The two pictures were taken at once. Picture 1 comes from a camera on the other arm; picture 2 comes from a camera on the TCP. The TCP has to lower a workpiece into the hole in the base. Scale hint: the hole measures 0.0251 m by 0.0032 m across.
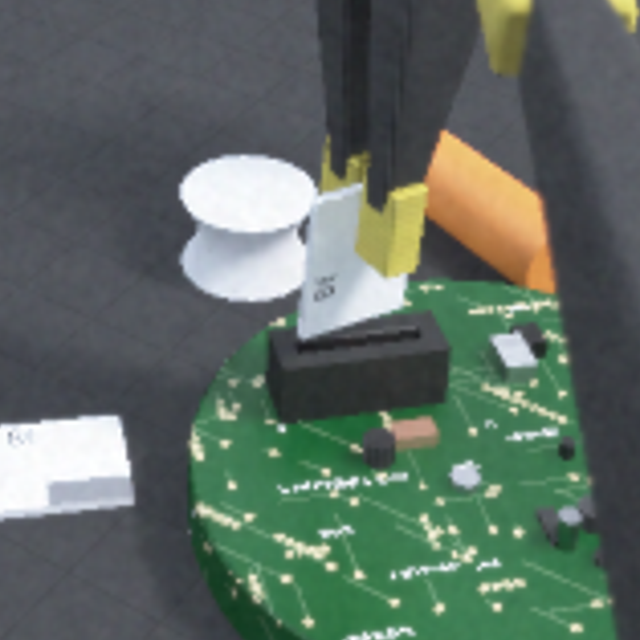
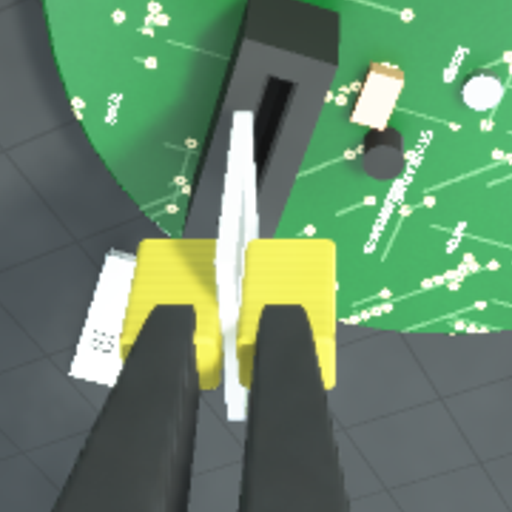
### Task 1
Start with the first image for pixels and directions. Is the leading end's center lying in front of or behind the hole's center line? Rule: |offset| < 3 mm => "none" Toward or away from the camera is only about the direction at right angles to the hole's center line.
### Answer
none

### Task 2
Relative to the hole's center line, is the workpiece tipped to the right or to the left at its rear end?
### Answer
Right

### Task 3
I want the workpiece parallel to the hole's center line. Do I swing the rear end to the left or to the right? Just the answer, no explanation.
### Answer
Left

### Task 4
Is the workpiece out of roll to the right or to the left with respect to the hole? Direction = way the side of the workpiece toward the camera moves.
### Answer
Right

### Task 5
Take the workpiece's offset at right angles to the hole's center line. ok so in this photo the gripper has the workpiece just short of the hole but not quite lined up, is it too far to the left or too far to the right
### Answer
too far to the left

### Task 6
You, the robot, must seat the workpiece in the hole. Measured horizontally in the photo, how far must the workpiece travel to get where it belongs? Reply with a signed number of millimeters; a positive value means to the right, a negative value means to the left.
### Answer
+2.0 mm

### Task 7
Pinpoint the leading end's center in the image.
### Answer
[350, 320]

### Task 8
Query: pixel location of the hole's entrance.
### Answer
[358, 339]

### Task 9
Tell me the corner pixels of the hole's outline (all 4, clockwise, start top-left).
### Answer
[296, 341], [416, 326], [421, 336], [300, 351]

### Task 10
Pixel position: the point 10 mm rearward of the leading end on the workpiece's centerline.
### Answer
[355, 279]

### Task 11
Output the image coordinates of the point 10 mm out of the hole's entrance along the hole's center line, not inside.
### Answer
[361, 298]

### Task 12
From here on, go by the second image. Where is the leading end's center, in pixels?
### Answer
[247, 189]

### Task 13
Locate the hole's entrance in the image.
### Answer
[255, 157]

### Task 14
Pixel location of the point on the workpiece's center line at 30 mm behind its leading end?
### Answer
[232, 335]

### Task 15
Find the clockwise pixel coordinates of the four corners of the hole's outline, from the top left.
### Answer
[269, 78], [293, 85], [242, 228], [220, 222]

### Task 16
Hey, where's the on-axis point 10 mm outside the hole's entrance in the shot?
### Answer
[250, 201]

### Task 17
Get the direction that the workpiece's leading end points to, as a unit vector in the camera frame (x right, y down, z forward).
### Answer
[0.00, -0.64, 0.77]

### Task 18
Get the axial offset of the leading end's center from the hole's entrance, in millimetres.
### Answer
4.7 mm

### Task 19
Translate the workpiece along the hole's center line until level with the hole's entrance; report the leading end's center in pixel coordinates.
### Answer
[250, 168]

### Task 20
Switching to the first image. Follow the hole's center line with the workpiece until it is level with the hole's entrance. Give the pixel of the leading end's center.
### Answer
[348, 339]
